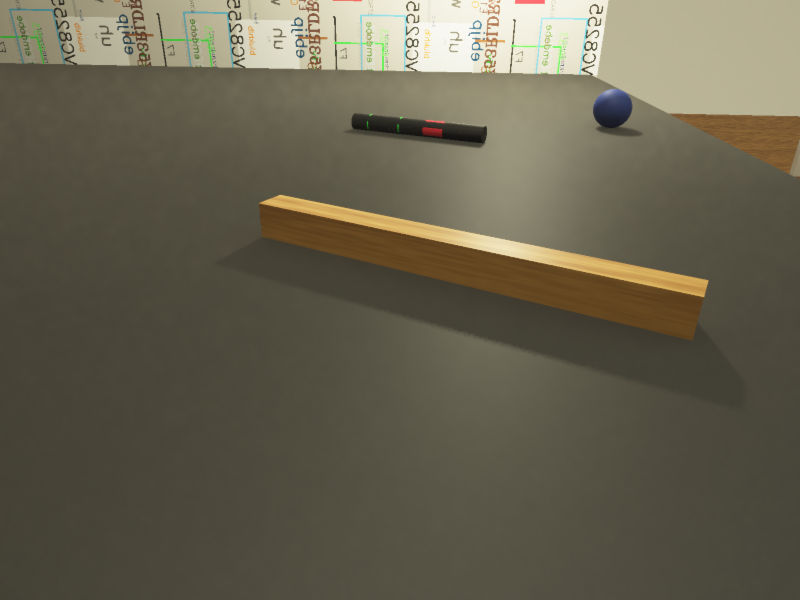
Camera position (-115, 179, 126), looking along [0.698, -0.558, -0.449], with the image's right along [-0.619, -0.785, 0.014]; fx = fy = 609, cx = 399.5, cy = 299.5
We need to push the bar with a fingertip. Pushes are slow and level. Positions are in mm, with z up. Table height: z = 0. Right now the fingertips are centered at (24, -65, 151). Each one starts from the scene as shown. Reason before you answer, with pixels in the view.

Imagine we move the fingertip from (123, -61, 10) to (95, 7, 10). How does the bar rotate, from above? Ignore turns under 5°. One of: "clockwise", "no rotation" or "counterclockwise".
Center of mass: (450, 255)
Path: (468, 220) to (407, 263)
Looking along the push, its line passes 14 mm right of the center of mass.
Pushing on the right turns it counterclockwise.
Answer: counterclockwise

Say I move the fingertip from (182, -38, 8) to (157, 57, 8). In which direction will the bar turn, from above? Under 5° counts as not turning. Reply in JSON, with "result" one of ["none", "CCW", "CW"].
Center of mass: (450, 255)
Path: (375, 204) to (255, 250)
Looking along the push, its line passes 84 mm right of the center of mass.
Pushing on the right turns it counterclockwise.
Answer: {"result": "CCW"}
